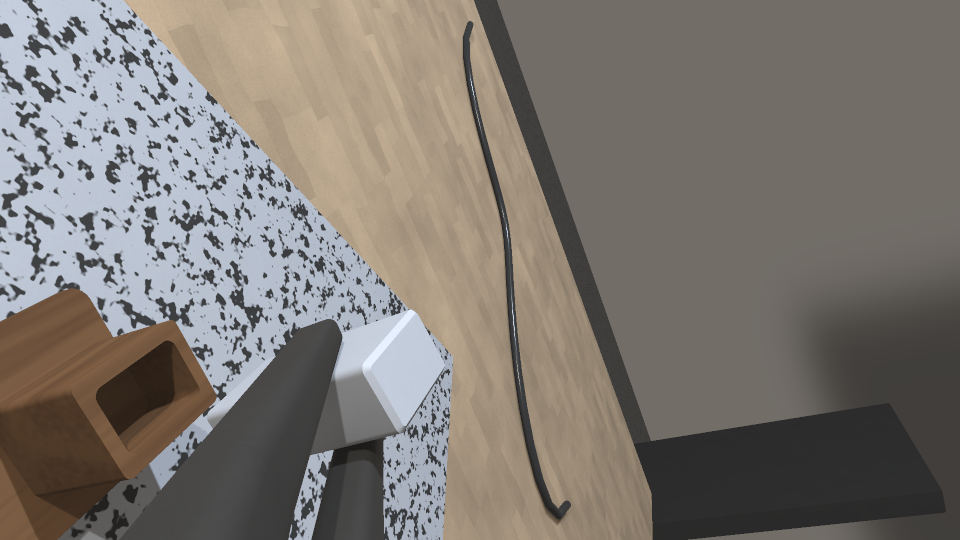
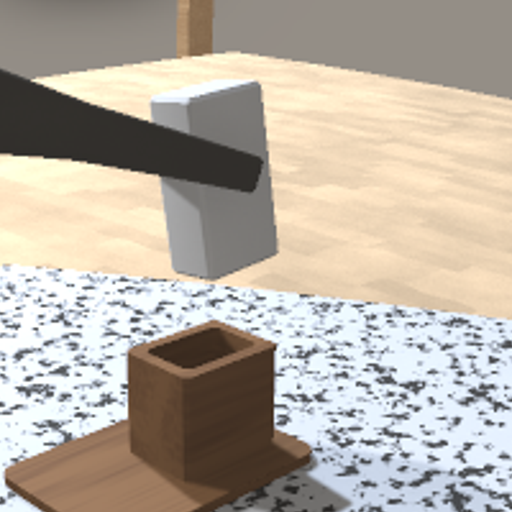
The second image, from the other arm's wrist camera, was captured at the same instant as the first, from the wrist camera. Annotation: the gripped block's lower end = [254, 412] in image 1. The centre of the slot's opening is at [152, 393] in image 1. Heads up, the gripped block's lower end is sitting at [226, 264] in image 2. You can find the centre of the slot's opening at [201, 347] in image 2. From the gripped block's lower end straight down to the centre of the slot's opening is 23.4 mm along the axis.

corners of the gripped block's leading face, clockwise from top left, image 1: [206, 417], [267, 363], [296, 408], [240, 467]
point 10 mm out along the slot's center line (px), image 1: [187, 385]
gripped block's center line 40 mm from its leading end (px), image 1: [410, 366]
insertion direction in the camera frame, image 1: [-0.90, 0.26, 0.34]
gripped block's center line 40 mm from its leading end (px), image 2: [205, 88]
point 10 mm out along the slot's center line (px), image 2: [201, 308]
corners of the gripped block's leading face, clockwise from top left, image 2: [176, 273], [238, 248], [275, 255], [212, 281]
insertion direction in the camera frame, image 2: [-0.03, 0.88, 0.47]
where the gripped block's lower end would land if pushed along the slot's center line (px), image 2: [225, 359]
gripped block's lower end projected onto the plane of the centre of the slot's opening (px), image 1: [170, 431]
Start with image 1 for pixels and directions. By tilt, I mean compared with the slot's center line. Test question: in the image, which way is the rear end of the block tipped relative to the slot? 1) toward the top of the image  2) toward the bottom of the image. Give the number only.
1
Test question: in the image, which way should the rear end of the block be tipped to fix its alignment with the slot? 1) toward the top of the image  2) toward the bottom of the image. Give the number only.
2
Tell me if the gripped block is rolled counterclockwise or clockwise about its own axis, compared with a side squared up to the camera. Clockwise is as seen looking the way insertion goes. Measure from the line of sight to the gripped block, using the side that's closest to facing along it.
counterclockwise
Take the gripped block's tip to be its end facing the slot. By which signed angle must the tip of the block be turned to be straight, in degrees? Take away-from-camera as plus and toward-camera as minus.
-7°
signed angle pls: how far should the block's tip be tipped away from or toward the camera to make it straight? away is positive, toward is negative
-7°
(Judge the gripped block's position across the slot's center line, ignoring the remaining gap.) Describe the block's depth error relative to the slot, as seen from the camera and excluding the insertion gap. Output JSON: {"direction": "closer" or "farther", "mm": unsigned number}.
{"direction": "farther", "mm": 3}
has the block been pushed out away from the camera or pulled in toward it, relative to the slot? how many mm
pushed out away from the camera, 3 mm
